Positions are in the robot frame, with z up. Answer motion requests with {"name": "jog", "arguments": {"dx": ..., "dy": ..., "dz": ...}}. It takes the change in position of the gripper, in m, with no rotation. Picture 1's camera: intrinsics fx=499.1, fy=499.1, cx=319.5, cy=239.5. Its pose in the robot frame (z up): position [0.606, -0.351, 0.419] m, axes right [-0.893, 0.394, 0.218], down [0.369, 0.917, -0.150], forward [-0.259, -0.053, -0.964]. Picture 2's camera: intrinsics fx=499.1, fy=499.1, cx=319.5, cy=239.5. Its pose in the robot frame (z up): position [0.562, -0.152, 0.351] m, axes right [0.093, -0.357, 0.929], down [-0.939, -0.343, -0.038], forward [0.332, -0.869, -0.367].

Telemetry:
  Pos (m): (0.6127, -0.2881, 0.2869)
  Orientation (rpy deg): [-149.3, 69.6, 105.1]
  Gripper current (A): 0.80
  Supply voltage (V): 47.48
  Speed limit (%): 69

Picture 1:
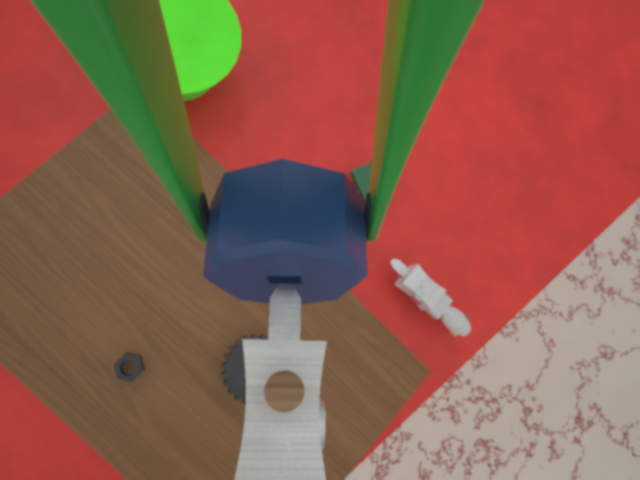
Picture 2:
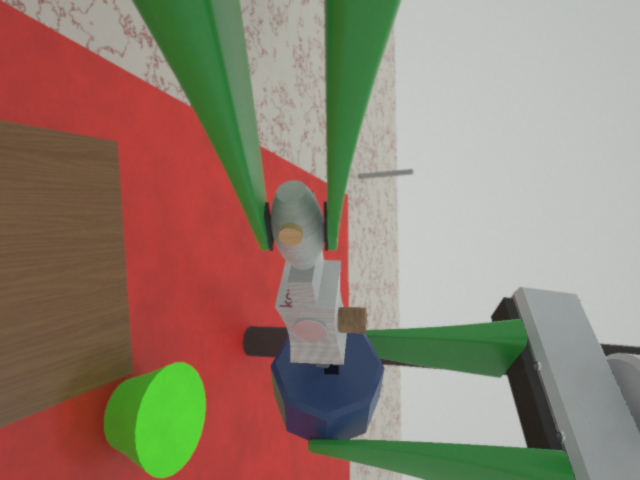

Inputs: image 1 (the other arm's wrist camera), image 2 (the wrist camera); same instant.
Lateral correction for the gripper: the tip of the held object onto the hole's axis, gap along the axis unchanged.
{"name": "jog", "arguments": {"dx": 0.0003, "dy": -0.0010, "dz": 0.0024}}
